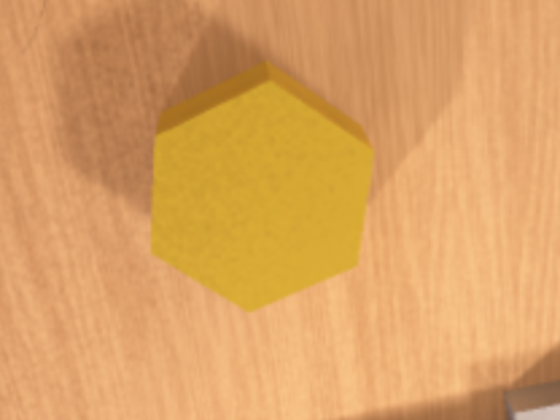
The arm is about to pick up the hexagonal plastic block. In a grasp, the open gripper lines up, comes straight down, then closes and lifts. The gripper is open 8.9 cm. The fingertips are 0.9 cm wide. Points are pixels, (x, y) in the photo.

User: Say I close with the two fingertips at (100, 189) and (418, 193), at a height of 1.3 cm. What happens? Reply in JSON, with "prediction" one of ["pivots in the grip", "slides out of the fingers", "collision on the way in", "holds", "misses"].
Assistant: {"prediction": "holds"}
